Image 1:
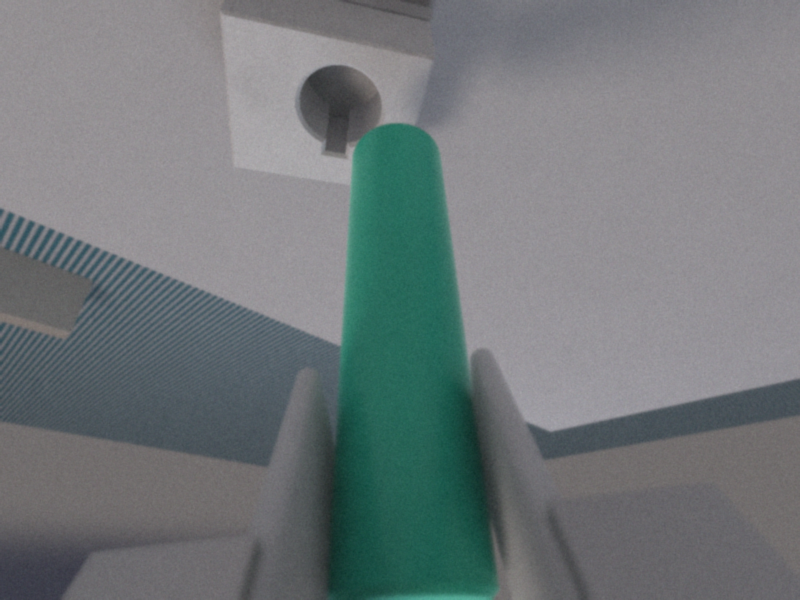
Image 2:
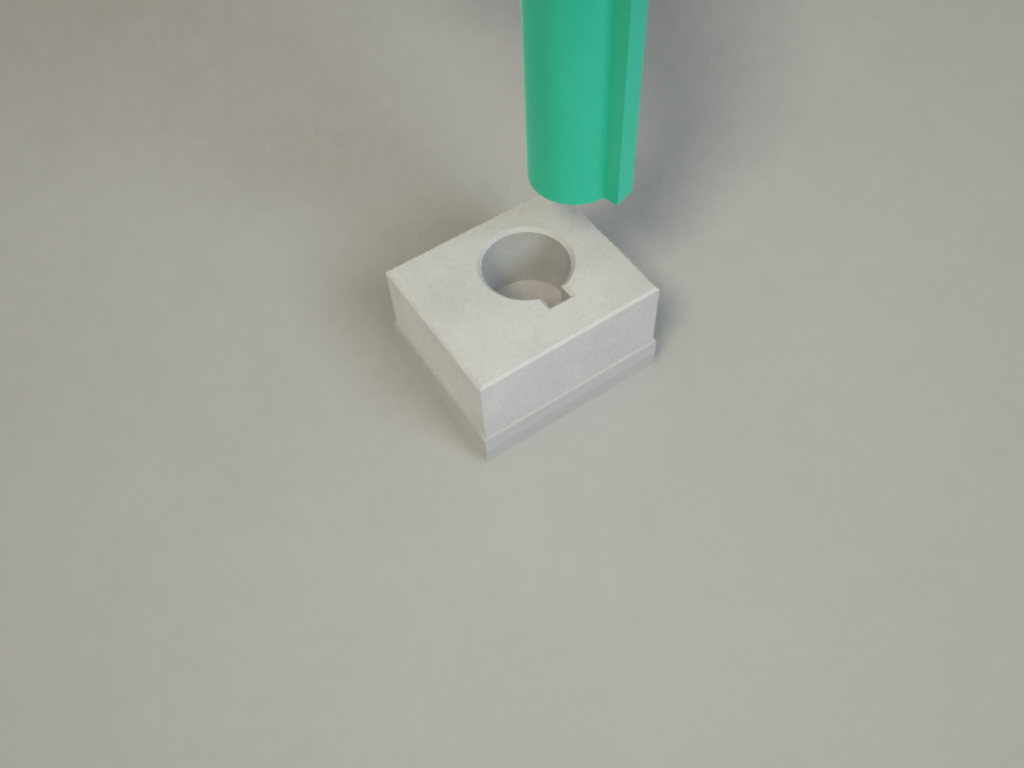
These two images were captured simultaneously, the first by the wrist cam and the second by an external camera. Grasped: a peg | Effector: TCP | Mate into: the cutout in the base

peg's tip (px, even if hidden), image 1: (396, 160)
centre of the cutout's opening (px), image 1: (340, 108)
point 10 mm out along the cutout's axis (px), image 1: (338, 130)
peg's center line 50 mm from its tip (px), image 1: (403, 337)
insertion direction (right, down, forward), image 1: [-0.03, -0.79, 0.61]
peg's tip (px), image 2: (574, 174)
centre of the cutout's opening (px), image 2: (526, 262)
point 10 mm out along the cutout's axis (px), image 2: (524, 232)
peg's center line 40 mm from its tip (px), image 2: (576, 17)
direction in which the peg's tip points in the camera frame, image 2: [0.04, 0.57, 0.82]
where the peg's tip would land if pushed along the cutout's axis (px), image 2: (573, 234)
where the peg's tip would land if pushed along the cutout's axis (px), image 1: (394, 116)

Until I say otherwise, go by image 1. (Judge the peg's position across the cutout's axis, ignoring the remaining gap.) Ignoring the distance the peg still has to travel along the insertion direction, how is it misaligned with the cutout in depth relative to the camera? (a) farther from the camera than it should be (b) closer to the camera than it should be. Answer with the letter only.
a

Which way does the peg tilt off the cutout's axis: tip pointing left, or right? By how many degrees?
0 deg

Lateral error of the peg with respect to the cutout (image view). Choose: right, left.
Right

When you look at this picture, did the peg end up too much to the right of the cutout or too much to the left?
right

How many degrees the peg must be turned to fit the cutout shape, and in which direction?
17° clockwise

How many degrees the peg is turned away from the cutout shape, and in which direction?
17° counterclockwise

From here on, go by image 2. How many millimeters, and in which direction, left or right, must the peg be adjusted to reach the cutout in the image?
11.4 mm, left

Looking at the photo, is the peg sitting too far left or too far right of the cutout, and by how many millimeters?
Too far right, 11.4 mm
